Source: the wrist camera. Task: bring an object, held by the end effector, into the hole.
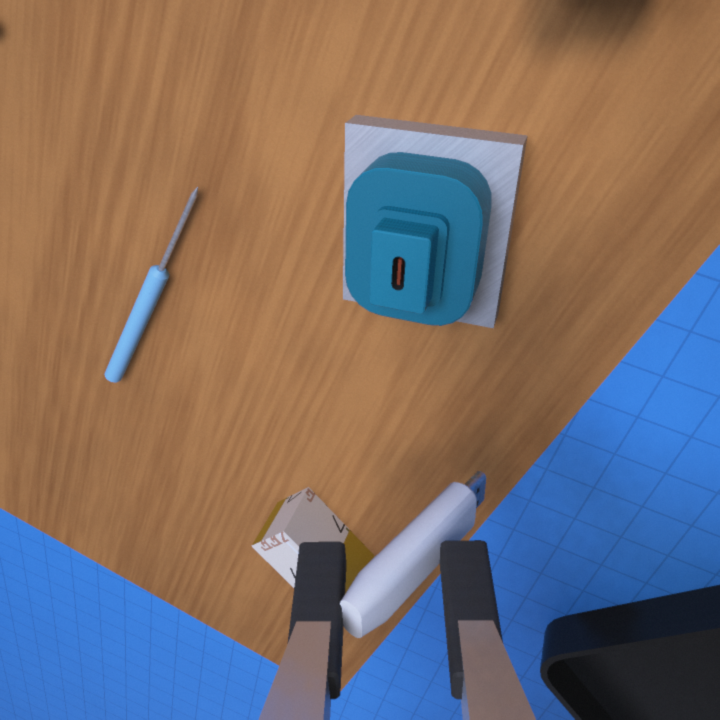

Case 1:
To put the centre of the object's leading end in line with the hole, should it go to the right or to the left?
left
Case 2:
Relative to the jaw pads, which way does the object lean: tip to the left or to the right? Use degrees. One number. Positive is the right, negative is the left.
38
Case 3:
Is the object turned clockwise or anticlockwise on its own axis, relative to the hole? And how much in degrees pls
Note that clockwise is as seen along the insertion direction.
4 deg anticlockwise
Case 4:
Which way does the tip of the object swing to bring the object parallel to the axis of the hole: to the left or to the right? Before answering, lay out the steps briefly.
Tip at [480, 485]
30 mm back along its center line: [394, 574]
If it were straight, that would be at [449, 601]
The difference has a component of 59.4 px to the left
At about 5.67 px/mm, that's 59.4 / 5.67 = 10.5 mm
Its back end leans asin(10.5 / 30) = 20° that way, so its tip points to the right
Answer: left
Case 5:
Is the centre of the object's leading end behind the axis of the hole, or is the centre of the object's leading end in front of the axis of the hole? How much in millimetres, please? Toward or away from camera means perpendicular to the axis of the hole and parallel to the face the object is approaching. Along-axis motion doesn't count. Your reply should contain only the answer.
20.7 mm behind
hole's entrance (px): [398, 273]
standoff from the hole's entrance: 33.2 mm
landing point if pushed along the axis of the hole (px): [505, 395]
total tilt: 21 deg
